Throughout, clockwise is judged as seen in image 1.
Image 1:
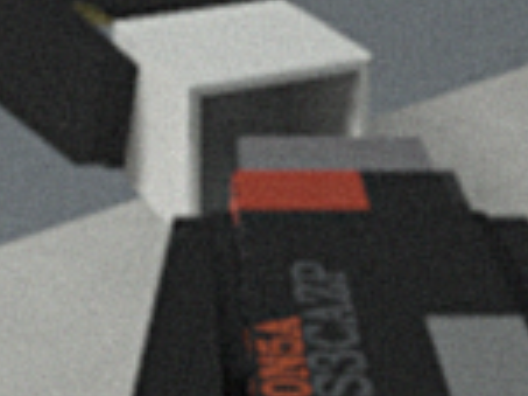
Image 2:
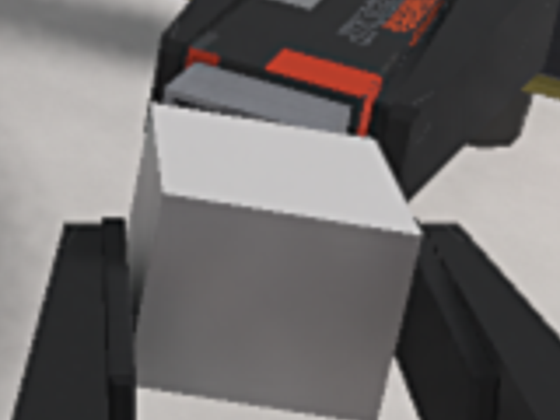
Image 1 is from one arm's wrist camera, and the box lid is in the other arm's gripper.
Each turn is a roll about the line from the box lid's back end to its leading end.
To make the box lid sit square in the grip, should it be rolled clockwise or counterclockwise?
Clockwise
